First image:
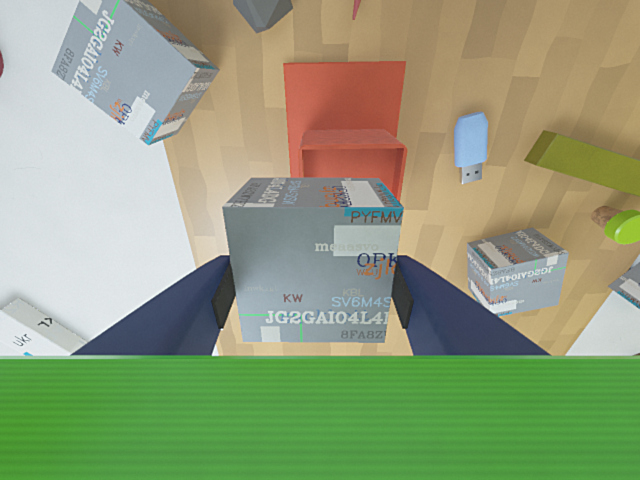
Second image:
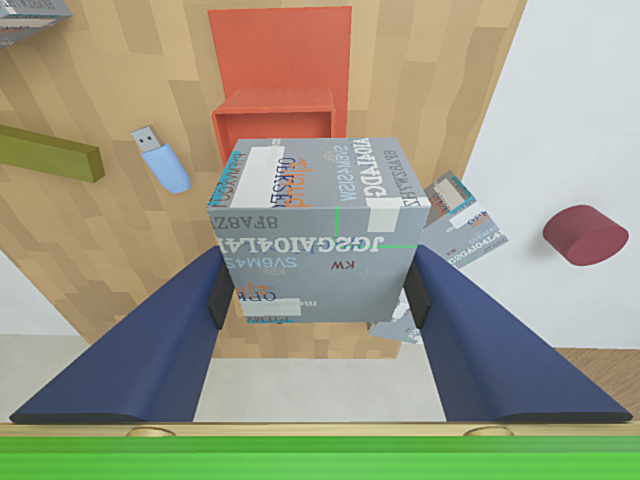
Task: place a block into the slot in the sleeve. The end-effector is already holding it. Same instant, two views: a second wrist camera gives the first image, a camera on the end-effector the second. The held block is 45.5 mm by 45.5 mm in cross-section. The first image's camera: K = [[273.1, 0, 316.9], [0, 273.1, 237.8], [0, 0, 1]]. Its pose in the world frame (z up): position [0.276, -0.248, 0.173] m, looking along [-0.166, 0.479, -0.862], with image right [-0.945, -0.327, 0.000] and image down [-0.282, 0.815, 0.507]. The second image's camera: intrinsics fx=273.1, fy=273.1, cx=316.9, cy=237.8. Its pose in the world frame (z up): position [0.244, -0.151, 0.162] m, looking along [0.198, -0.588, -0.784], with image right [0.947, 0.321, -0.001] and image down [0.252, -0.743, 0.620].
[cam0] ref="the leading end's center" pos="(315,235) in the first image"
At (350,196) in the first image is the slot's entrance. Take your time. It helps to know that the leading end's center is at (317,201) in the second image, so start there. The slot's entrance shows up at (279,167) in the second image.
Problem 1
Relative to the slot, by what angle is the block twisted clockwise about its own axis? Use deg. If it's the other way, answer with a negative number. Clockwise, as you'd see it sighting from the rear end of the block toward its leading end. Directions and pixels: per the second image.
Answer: 0.8

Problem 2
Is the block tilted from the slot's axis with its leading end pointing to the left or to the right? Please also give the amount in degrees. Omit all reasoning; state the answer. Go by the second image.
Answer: 1.4° left

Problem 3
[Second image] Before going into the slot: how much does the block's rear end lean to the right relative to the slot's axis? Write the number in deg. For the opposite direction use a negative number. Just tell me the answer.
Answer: 1.4

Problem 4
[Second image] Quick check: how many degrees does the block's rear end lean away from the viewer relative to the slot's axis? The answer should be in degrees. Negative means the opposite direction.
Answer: 5.1

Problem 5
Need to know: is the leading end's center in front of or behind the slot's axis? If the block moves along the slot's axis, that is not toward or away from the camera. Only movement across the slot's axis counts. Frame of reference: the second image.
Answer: in front

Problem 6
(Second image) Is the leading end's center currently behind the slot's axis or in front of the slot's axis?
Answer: in front
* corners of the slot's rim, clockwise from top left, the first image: (301,149), (404,148), (391,236), (305,237)
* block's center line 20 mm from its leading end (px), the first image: (314,260)
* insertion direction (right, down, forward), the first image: [0.00, -0.51, 0.86]
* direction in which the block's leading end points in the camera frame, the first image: [0.01, -0.43, 0.91]
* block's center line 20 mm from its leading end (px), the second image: (318,242)
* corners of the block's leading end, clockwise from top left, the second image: (238,138), (395,136), (374,247), (261,248)
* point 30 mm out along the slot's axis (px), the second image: (270,202)
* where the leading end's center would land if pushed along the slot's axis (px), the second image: (317,162)
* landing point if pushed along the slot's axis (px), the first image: (315,201)
